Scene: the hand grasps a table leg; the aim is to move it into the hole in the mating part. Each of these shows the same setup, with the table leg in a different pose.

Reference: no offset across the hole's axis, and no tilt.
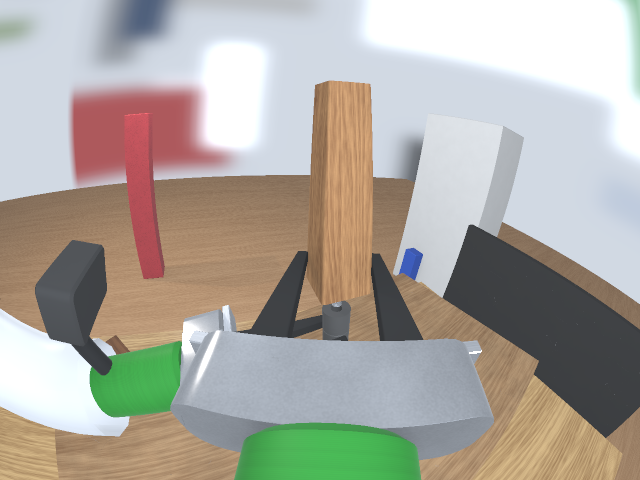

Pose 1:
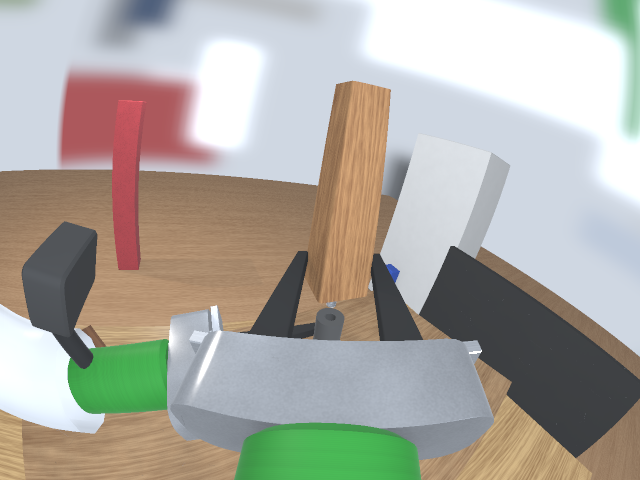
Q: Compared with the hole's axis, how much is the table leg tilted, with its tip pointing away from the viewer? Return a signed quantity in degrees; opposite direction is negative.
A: +1
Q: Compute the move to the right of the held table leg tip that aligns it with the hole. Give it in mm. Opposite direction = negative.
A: +1
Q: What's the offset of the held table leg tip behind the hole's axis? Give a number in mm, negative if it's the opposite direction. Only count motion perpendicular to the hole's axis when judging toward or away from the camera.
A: +1
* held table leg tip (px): [331, 304]
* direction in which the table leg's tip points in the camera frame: [-0.11, 0.91, 0.41]

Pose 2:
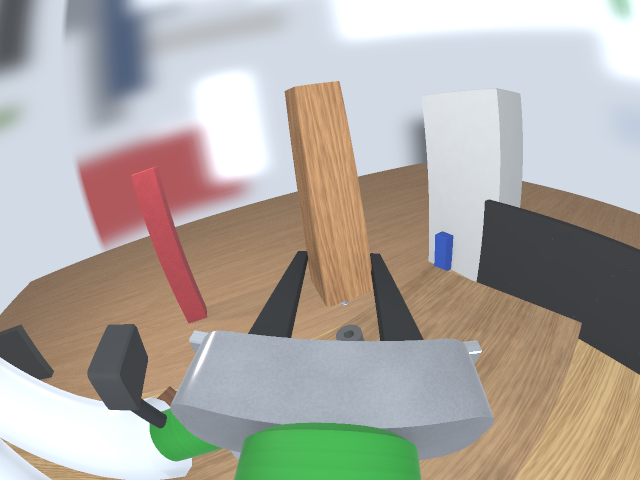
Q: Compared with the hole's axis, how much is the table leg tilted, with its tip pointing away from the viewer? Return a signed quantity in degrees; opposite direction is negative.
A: +5
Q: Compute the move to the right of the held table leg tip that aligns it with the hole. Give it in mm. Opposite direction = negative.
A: -3
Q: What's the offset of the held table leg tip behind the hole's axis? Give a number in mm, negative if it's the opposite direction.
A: +2
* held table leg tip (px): [344, 302]
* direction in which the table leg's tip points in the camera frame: [0.14, 0.86, 0.48]
